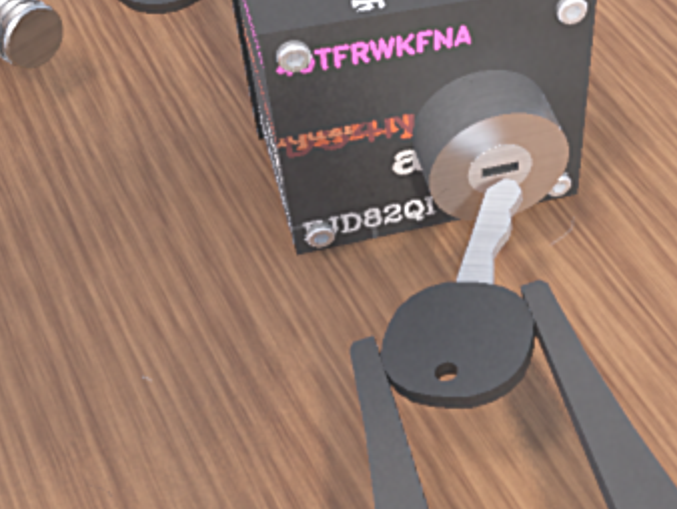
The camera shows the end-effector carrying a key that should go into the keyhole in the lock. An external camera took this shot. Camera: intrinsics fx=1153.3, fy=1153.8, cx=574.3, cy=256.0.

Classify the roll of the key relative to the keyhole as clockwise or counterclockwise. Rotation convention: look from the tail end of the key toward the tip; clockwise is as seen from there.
Counterclockwise
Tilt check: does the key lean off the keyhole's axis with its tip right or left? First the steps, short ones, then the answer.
Tip at (509, 184)
50 mm back along its center line: (445, 383)
If it were straight, that would be at (600, 384)
The difference has a component of 139.3 px left
At about 5.92 px/mm, that's 139.3 / 5.92 = 23.5 mm
Its tail end leans asin(23.5 / 50) = 28° that way, so its tip points right
Final answer: Right
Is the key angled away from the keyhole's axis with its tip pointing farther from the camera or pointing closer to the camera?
Farther
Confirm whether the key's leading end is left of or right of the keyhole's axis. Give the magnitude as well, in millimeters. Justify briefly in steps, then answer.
Tip at (509, 184), keyhole at (500, 169)
Gap along the axis ≈ 5.1 mm
Pushed straight in, it lands at (501, 166)
Its miss has a component of 2.8 px right
Scale that way ≈ 5.01 px/mm
Offset = 2.8 / 5.01 = 0.6 mm
Final answer: 0.6 mm right
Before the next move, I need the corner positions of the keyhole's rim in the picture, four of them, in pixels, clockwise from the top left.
(481, 168), (518, 161), (518, 170), (481, 178)
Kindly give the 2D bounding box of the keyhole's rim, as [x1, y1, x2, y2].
[481, 161, 518, 178]
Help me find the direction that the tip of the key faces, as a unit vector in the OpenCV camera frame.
[0.18, -0.71, 0.68]
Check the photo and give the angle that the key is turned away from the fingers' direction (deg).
30
